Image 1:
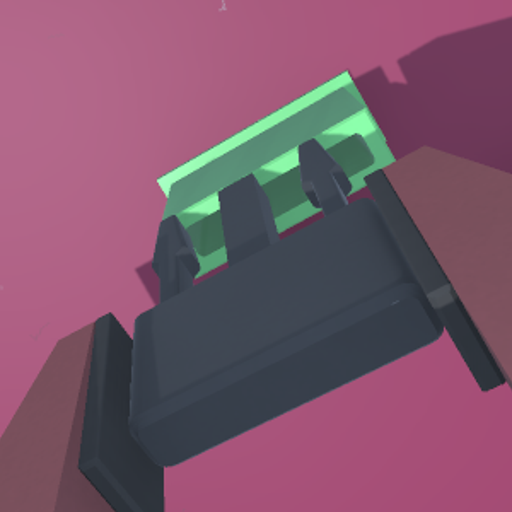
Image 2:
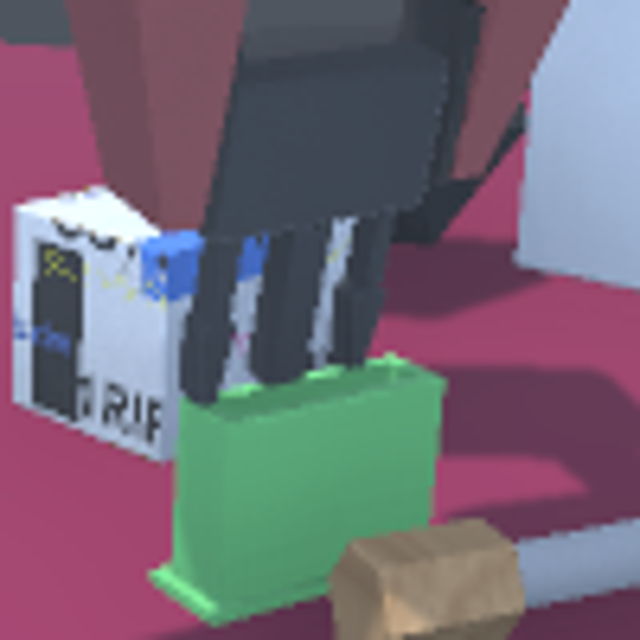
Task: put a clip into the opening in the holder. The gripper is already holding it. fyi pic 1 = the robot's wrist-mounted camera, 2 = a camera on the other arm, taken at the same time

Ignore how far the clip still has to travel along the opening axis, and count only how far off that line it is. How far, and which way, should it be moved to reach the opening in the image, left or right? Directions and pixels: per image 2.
5.6 mm right
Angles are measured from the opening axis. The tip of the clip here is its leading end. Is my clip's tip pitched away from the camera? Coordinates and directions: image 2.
Yes.
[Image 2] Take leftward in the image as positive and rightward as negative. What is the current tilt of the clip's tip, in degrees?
6°
